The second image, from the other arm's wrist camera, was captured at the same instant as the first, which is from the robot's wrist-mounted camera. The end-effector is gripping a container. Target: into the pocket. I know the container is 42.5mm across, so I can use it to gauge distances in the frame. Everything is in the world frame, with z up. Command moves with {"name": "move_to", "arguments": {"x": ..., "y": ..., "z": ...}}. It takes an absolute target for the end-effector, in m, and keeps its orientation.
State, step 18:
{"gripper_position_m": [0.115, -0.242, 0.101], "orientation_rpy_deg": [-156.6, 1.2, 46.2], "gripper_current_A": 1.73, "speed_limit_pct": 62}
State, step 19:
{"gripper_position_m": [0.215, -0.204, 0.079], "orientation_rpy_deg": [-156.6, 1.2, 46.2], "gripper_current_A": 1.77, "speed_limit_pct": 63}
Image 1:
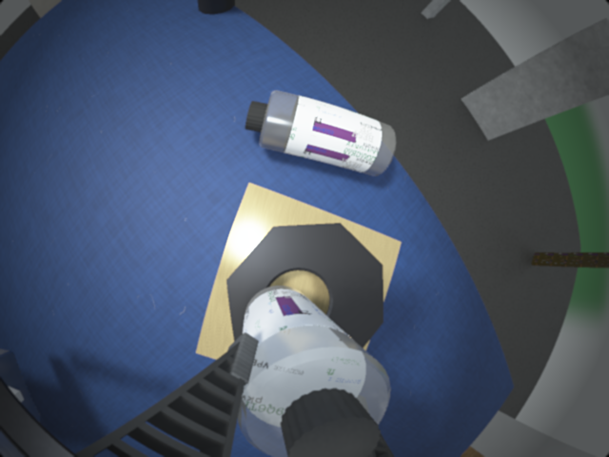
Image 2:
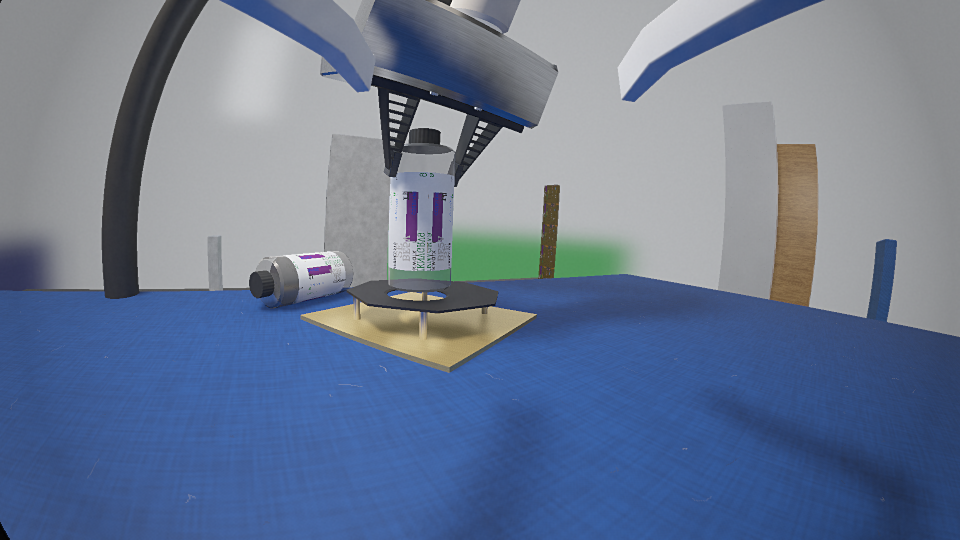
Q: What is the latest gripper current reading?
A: 1.77 A
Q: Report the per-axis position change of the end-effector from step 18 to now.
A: [0.100, 0.038, -0.022]
